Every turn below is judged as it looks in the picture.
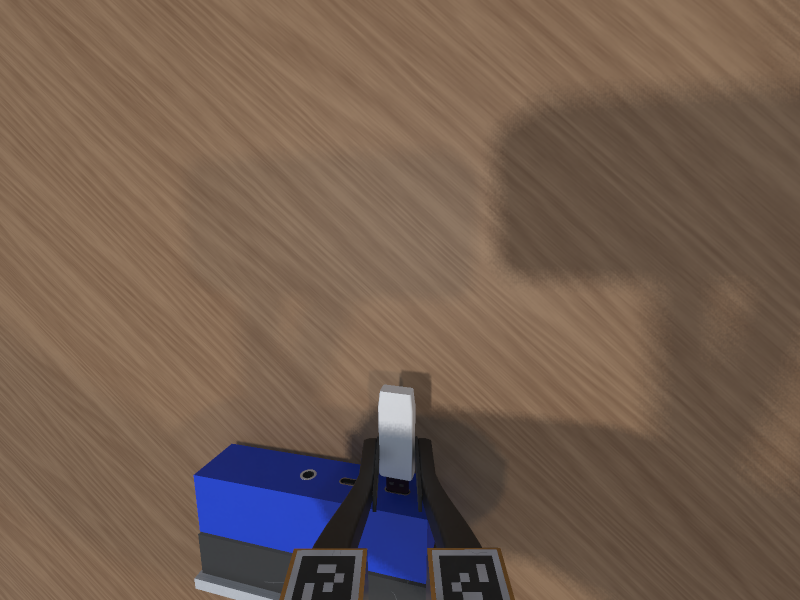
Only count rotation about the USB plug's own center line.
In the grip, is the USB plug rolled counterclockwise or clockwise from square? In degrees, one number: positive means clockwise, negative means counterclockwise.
14.6

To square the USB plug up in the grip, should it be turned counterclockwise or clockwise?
Counterclockwise
